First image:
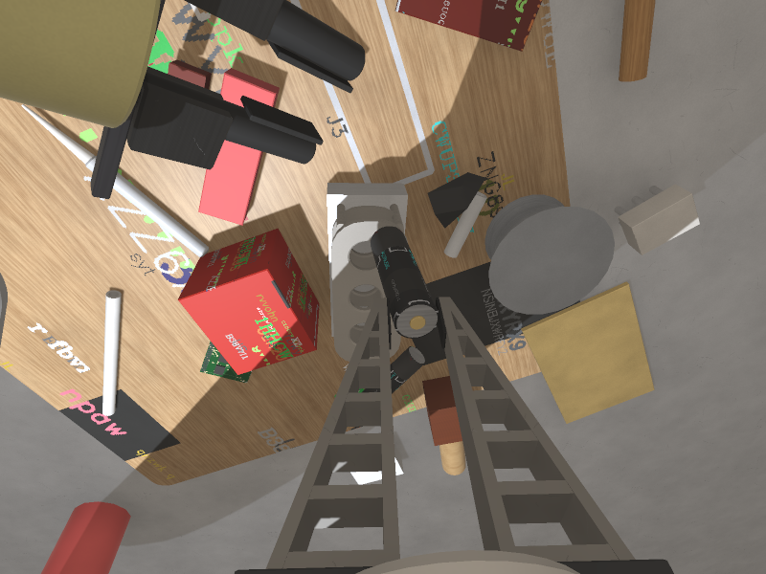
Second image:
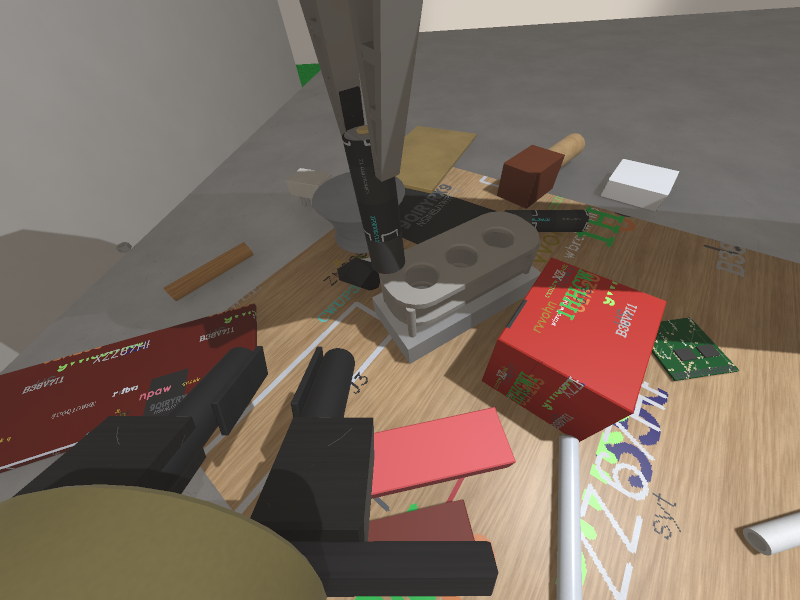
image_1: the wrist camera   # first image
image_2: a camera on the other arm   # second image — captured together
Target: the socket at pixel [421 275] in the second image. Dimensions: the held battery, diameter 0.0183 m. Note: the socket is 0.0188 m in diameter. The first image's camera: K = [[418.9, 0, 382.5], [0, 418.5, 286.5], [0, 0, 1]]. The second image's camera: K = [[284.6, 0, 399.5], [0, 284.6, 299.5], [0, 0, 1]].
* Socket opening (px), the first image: [366, 257]
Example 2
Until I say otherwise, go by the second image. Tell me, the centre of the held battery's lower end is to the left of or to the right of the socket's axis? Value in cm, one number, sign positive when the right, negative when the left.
-1.76
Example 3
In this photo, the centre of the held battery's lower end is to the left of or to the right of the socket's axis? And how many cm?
Left, 1.76 cm
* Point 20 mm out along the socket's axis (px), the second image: [421, 248]
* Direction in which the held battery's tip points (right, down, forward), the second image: [0.11, 0.67, 0.73]
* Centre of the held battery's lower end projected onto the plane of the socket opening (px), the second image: [390, 274]
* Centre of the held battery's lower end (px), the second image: [388, 263]
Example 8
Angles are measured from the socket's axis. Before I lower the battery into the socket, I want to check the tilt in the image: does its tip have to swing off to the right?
No
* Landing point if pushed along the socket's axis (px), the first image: [386, 233]
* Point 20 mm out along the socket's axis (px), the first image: [368, 276]
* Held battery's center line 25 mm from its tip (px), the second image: [381, 223]
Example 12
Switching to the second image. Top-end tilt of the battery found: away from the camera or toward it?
The top end is tilted 4° away from the camera.
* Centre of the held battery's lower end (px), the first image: [387, 241]
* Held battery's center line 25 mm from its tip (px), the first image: [397, 267]
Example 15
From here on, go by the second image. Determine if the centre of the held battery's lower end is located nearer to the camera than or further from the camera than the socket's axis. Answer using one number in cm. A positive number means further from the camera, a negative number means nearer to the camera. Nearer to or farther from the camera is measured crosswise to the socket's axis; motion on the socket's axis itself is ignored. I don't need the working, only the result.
0.21
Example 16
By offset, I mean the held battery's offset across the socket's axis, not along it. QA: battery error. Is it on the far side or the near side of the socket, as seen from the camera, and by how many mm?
Far side, 2.1 mm
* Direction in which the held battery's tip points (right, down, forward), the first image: [-0.17, -0.57, 0.80]
